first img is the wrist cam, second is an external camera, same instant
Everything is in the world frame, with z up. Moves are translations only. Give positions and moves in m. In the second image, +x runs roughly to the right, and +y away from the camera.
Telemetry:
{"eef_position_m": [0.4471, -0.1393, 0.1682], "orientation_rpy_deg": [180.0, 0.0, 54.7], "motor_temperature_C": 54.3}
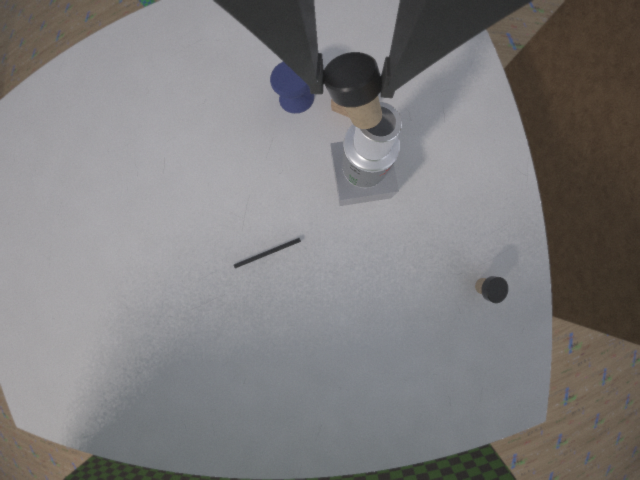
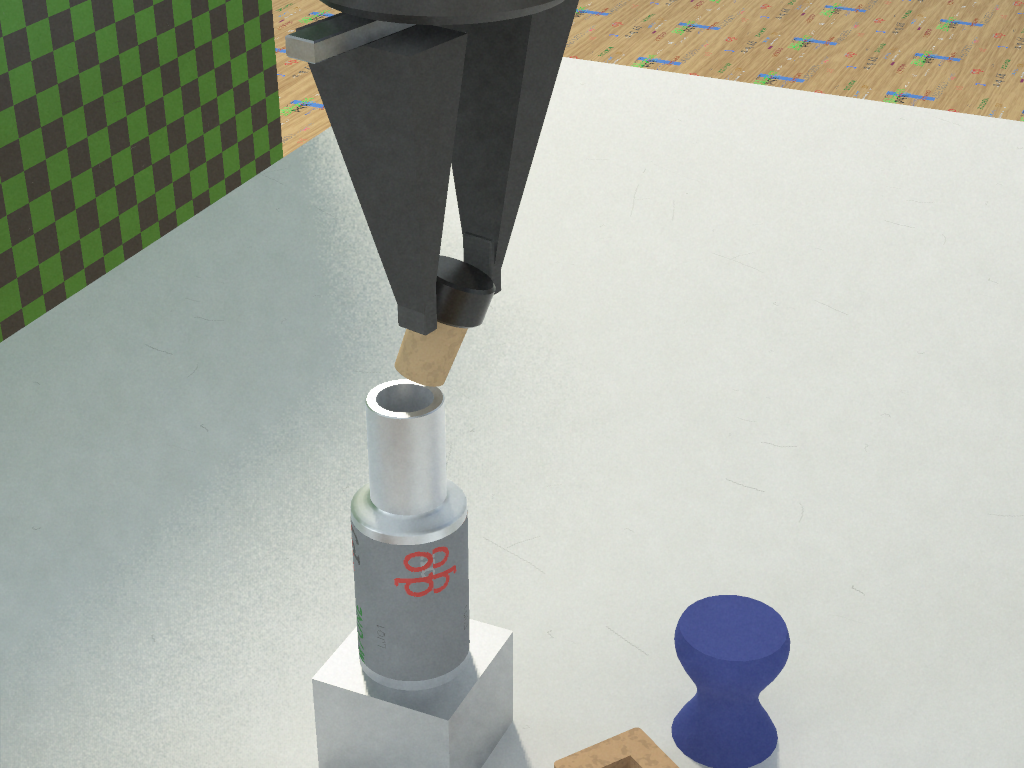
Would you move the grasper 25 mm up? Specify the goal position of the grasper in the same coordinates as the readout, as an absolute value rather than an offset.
[0.4471, -0.1393, 0.1932]
